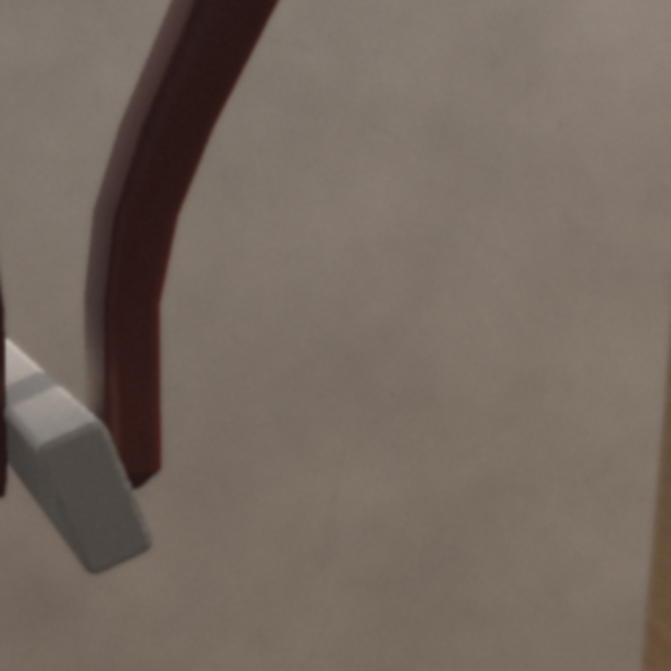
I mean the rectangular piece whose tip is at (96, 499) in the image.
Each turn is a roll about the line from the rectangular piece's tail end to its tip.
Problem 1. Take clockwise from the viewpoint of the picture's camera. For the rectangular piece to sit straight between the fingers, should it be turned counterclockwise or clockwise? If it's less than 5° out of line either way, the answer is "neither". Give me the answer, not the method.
clockwise
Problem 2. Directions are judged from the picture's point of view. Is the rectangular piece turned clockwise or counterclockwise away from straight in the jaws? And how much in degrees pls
21° counterclockwise
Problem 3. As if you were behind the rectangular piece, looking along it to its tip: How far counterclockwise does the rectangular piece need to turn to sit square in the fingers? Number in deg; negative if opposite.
21
